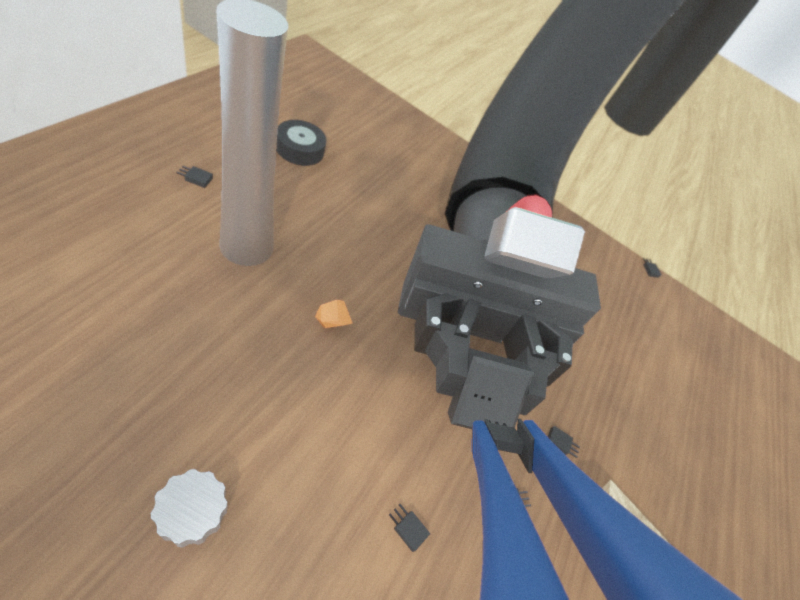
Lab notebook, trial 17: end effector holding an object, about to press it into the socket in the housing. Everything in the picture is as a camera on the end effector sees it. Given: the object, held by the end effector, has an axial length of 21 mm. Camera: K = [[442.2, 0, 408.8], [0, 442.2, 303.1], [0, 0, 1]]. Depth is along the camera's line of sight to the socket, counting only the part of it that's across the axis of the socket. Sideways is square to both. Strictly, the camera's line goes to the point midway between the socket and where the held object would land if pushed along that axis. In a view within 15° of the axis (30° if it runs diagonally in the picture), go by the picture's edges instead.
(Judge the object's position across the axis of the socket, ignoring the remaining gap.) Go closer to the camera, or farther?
Closer.
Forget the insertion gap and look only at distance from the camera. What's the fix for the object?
Move it toward the camera.
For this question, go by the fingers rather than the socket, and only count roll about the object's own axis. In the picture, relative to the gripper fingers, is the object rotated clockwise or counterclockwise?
It's rotated clockwise.
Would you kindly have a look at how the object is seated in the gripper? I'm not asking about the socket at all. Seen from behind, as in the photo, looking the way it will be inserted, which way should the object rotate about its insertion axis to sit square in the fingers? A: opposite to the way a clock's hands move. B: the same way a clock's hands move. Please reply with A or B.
A
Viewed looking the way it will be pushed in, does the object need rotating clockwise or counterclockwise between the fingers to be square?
counterclockwise
